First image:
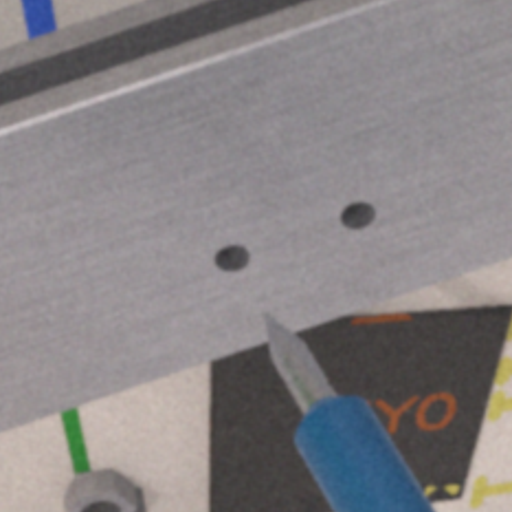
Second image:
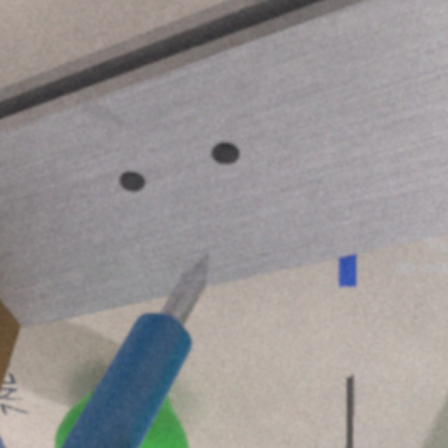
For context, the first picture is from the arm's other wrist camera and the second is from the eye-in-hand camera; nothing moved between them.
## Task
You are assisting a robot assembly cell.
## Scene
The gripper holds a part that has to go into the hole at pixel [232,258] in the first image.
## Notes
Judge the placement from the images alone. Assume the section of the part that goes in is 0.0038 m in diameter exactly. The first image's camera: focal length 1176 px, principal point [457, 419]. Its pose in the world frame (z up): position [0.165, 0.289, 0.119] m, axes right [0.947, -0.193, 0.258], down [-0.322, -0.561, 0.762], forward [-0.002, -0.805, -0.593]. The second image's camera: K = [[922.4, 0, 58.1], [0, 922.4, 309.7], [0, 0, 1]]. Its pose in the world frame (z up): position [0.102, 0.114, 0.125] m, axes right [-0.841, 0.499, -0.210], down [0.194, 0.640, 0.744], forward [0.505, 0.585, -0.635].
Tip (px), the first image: [266, 314]
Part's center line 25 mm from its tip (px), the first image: [371, 489]
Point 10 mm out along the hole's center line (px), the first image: [245, 318]
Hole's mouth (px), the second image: [225, 153]
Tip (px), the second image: [207, 255]
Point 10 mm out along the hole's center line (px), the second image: [218, 198]
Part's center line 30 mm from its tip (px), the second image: [120, 411]
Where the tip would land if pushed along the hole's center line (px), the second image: [218, 184]
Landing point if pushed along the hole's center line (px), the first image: [244, 218]

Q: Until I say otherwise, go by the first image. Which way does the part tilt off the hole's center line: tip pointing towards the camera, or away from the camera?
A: Towards

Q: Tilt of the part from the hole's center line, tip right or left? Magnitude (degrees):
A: Left, 15°

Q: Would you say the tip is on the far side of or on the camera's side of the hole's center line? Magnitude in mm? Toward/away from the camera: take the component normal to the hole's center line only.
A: Camera's side, 5.8 mm

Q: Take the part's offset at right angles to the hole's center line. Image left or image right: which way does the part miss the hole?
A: Image right

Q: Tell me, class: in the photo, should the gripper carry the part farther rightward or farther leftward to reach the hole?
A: It should carry it farther leftward.
